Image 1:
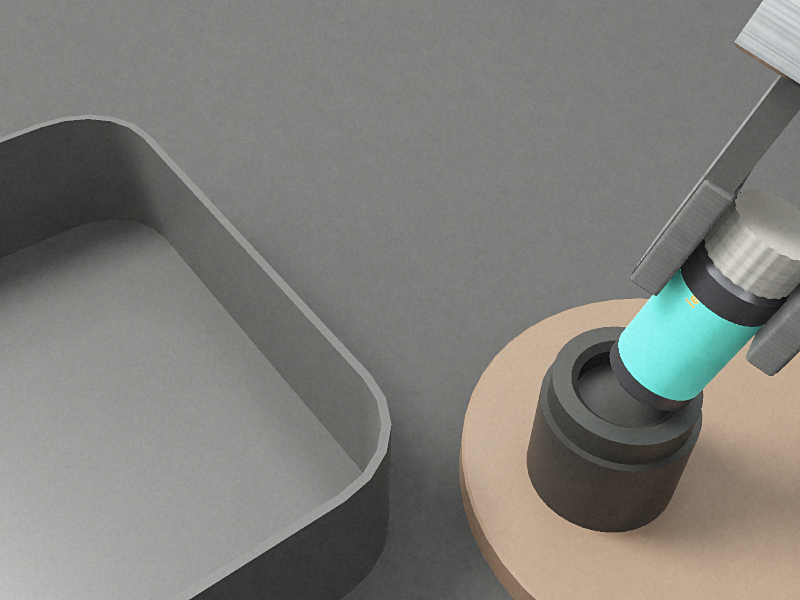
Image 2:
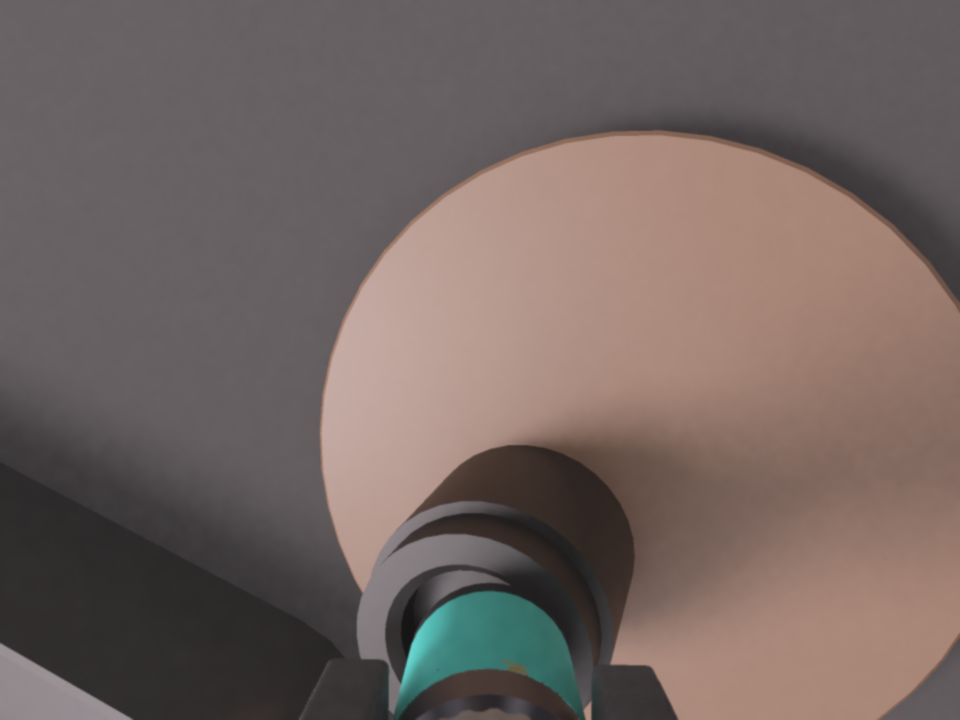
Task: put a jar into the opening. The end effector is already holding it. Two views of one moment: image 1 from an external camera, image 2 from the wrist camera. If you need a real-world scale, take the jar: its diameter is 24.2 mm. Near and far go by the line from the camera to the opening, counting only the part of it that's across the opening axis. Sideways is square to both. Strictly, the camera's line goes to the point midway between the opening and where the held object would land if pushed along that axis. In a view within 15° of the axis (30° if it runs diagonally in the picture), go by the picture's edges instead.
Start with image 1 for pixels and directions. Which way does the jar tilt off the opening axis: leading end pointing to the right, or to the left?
Left
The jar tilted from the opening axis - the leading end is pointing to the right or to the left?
Left
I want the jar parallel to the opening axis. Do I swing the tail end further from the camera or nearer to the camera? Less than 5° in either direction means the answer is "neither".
Nearer
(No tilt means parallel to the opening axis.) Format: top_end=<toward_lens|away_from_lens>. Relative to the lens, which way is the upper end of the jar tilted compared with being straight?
top_end=away_from_lens
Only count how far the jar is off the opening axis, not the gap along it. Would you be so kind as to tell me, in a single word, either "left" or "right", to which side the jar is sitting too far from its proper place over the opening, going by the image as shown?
right
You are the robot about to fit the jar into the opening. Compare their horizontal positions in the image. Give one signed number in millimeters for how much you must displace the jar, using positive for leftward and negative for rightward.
+4.4 mm
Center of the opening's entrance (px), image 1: [627, 382]
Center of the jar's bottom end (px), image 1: [647, 377]
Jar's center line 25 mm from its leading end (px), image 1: [700, 316]
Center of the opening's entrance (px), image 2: [470, 650]
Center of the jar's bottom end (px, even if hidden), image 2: [489, 656]
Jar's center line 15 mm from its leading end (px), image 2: [489, 697]
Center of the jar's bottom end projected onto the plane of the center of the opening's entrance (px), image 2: [495, 644]
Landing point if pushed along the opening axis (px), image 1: [644, 385]
